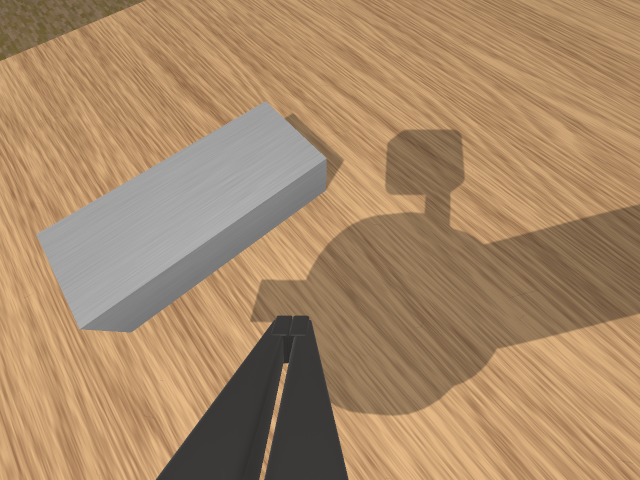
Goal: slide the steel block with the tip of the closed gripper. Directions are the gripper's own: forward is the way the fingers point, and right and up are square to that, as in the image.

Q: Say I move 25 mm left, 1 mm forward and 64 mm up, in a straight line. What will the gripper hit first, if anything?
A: Nothing

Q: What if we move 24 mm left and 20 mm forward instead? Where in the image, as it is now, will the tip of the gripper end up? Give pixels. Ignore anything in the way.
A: (255, 307)

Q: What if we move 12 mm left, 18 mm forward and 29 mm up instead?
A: (272, 258)
